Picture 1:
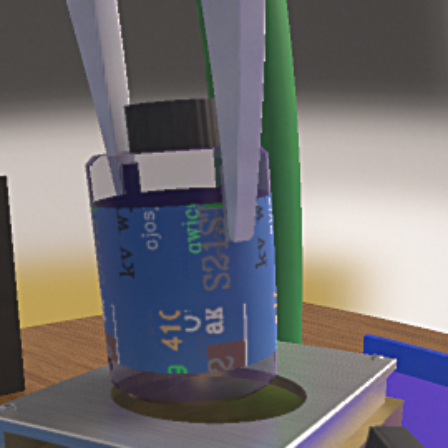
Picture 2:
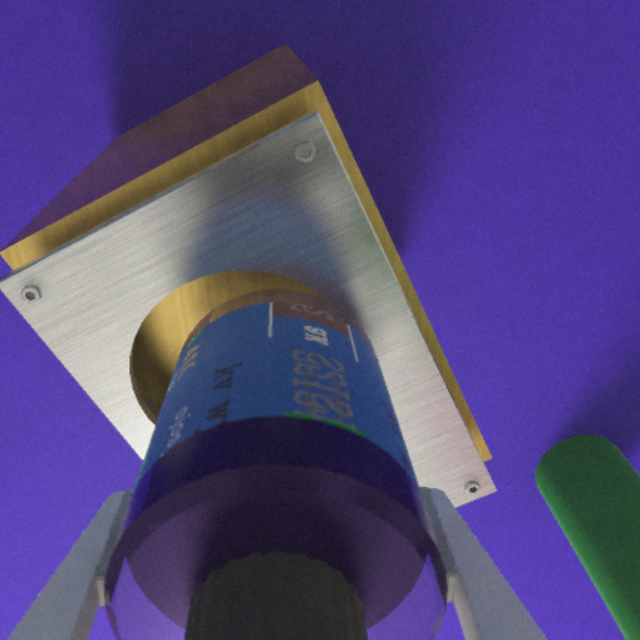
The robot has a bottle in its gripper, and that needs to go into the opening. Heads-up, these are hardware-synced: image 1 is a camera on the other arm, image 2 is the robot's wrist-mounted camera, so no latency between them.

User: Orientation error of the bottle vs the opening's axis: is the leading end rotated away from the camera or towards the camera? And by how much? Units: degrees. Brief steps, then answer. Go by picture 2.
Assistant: If it were straight, the bottle would be seen about 35° from end-on
It's seen about 30° from end-on
Its tail end leans 35 - 30 = 5° towards the camera, so its leading end points away from the camera
Answer: away, 5°
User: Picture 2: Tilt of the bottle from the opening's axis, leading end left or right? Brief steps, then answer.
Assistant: Leading end at x=278, y=378
50 mm back along its center line: x=276, y=551
If it were straight, that would be at x=292, y=570
The difference has a component of 15.0 px left
At about 6.66 px/mm, that's 15.0 / 6.66 = 2.3 mm
Its tail end leans asin(2.3 / 50) = 3° that way, so its leading end points right
Answer: right
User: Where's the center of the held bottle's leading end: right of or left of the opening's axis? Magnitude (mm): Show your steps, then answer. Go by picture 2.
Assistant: Leading end at x=278, y=378, opening at x=244, y=373
Gap along the axis ≈ 2.1 mm
Pushed straight in, it lands at x=277, y=373
Its miss has a component of 33.0 px right
Scale that way ≈ 4.32 px/mm
Offset = 33.0 / 4.32 = 7.6 mm
Answer: right, 7.6 mm
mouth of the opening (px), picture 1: x=208, y=390
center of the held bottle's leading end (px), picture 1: x=193, y=376
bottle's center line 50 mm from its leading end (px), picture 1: x=179, y=191
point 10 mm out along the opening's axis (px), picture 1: x=208, y=353
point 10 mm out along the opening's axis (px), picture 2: x=244, y=400
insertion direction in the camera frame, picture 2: [-0.05, -0.44, 0.90]
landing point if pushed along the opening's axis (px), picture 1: x=193, y=383
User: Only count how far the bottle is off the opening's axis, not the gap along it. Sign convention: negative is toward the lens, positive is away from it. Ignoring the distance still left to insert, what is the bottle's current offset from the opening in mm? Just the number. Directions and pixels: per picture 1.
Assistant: 6.5
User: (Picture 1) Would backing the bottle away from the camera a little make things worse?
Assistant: Yes
